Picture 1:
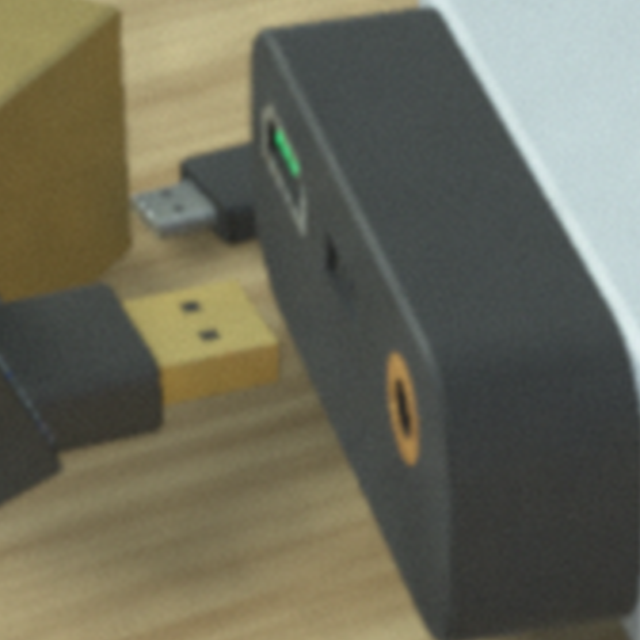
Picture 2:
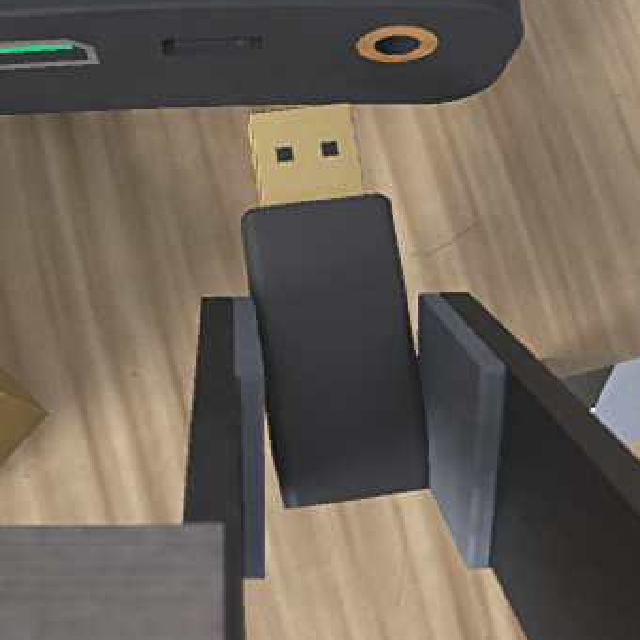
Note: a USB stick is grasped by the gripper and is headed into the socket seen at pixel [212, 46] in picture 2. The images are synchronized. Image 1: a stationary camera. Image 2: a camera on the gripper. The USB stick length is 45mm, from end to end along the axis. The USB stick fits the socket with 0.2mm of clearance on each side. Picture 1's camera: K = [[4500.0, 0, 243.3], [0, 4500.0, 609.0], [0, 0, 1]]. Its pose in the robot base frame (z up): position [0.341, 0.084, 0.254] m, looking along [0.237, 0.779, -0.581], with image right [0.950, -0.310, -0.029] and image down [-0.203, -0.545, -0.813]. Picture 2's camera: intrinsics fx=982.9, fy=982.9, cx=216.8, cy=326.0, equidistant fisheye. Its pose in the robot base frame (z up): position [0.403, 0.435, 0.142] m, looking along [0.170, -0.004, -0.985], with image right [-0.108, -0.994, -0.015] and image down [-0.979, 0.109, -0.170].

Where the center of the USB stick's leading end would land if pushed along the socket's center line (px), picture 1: (367, 313)

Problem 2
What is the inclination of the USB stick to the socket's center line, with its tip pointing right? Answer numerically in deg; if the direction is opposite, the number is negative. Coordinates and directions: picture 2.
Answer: -6

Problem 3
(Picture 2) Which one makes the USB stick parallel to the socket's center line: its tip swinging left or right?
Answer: Right
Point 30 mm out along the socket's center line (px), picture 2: (217, 281)
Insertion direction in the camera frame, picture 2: [-0.02, -0.99, 0.17]

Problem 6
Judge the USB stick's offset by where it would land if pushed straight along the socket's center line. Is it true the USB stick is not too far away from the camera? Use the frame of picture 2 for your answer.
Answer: Yes

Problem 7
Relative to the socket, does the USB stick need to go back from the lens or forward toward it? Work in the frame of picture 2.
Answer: Back from the lens, 2 mm.
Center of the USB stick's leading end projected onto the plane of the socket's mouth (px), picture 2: (294, 36)
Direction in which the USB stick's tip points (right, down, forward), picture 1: [0.94, -0.21, 0.25]
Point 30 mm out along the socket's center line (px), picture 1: (31, 325)
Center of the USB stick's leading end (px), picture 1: (259, 329)
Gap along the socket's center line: 10 mm
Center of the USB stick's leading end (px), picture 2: (298, 113)
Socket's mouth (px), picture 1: (341, 280)
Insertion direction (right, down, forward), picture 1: [0.97, -0.15, 0.17]
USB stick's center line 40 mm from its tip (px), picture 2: (350, 450)
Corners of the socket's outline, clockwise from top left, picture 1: (324, 226), (356, 291), (357, 335), (325, 269)
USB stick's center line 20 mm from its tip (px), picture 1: (52, 373)
